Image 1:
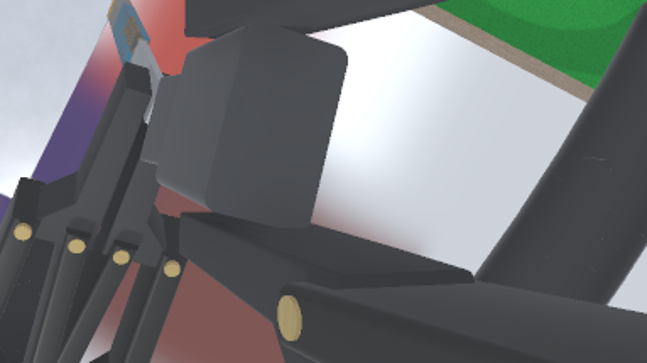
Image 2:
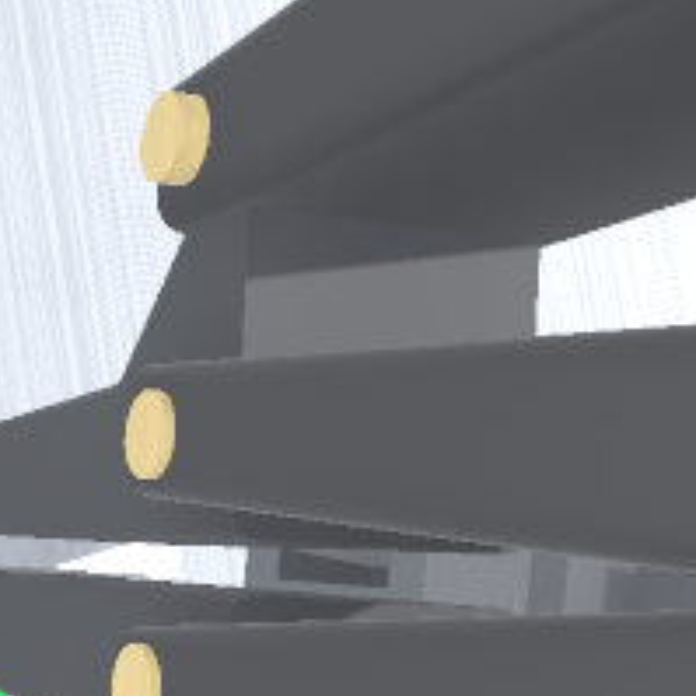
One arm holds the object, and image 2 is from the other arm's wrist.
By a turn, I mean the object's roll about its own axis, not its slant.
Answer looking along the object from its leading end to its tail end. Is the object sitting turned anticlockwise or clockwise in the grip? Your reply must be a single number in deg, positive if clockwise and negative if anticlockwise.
-13
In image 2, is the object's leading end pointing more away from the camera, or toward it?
toward
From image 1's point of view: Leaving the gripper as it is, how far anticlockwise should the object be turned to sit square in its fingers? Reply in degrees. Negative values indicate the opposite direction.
13
